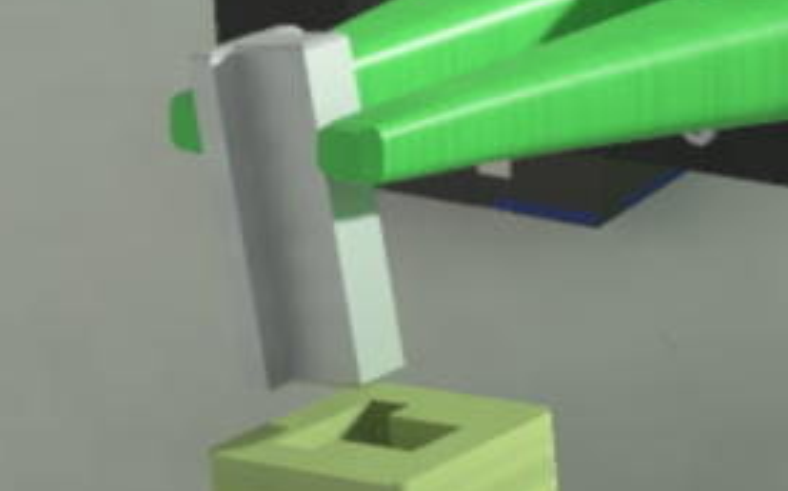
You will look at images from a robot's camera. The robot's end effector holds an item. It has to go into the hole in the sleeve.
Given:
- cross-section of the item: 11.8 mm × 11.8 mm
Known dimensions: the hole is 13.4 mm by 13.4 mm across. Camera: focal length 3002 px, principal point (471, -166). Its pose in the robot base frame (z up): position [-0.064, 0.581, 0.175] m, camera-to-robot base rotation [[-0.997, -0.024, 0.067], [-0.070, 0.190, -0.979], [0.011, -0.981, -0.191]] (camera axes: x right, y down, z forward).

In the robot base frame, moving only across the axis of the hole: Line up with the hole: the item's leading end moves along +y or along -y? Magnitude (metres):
+y, 0.006 m
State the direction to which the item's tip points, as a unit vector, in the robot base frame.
[-0.18, 0.09, -0.98]
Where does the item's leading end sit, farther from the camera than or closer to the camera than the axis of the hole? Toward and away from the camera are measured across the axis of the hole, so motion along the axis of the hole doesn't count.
Farther
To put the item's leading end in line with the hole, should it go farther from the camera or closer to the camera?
Closer
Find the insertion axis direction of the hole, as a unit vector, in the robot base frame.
[-0.11, 0.07, -0.99]
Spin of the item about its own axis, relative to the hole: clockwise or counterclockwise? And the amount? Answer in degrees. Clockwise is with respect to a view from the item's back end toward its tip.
Clockwise, 3°
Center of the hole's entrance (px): (379, 429)
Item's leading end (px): (337, 377)
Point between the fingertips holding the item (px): (263, 141)
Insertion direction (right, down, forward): [0.09, 0.99, 0.11]
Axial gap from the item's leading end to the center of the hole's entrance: 0.003 m
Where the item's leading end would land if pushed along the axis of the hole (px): (340, 411)
